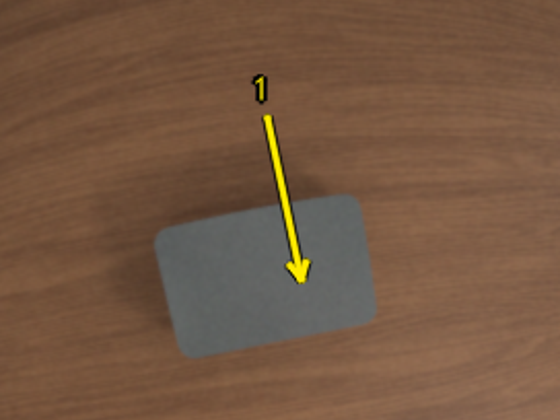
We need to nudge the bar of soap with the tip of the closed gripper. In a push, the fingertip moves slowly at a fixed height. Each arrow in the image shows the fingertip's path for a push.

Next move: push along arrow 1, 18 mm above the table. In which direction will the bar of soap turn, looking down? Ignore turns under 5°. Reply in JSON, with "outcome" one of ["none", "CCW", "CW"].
{"outcome": "CW"}
